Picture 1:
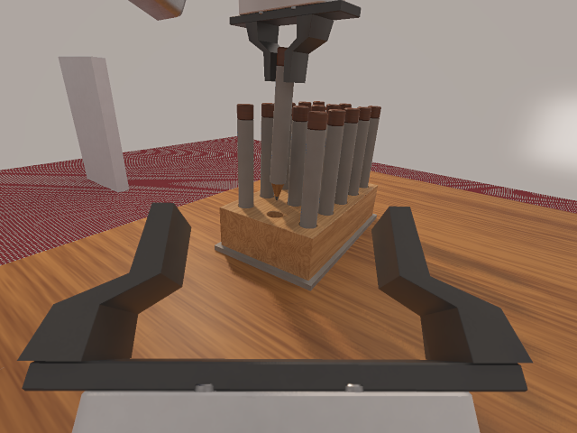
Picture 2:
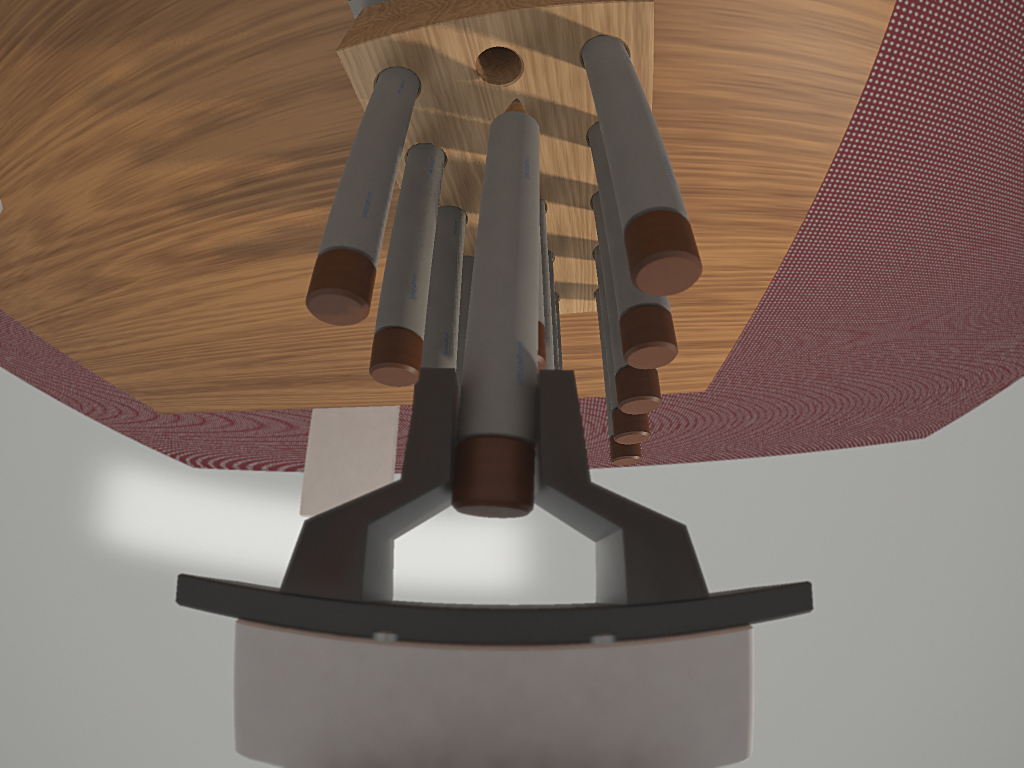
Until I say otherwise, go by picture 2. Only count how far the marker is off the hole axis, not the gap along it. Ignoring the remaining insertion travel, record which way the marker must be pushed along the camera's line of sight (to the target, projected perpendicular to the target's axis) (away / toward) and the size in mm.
Toward, 8 mm
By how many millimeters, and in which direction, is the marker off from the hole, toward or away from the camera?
8 mm away from the camera
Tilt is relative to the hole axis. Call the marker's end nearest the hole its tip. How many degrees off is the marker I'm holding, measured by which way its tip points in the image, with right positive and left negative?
2.6°
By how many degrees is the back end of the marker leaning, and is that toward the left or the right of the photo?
2.6°, toward the left.
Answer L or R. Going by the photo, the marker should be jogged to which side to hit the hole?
L
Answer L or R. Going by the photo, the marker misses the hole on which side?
R
